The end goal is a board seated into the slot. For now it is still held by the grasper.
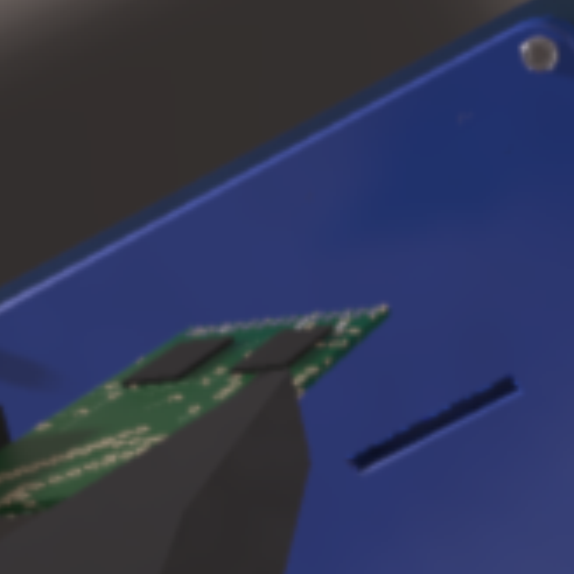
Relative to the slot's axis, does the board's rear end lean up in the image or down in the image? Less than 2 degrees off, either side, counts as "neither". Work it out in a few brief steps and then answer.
Tip at (290, 321)
50 mm back along its center line: (87, 473)
If it were straight, that would be at (93, 484)
The difference has a component of 11.2 px up in the image
At about 8.68 px/mm, that's 11.2 / 8.68 = 1.3 mm
Its rear end leans asin(1.3 / 50) = 1° that way, so its tip points down in the image
So: neither
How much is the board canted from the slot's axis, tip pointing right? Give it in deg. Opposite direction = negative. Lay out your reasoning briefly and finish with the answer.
Tip at (290, 321)
50 mm back along its center line: (87, 473)
If it were straight, that would be at (93, 484)
The difference has a component of 5.4 px left
At about 9.27 px/mm, that's 5.4 / 9.27 = 0.6 mm
Its rear end leans asin(0.6 / 50) = 1° that way, so its tip points right
So: +1
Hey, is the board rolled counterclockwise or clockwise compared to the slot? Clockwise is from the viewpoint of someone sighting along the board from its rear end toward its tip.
clockwise
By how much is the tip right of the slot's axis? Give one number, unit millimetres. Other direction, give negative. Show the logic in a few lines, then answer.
Tip at (290, 321), slot at (433, 425)
Gap along the axis ≈ 21.1 mm
Pushed straight in, it lands at (345, 275)
Its miss has a component of 77.0 px left
Scale that way ≈ 6.18 px/mm
Offset = 77.0 / 6.18 = 12.5 mm
So: -12.5
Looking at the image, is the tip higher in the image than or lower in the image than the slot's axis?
higher
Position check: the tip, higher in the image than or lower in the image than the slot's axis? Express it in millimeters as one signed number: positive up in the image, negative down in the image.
+25.7
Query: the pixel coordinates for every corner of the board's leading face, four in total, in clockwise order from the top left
(188, 327), (389, 304), (391, 315), (191, 338)
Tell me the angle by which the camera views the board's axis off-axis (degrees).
30 degrees
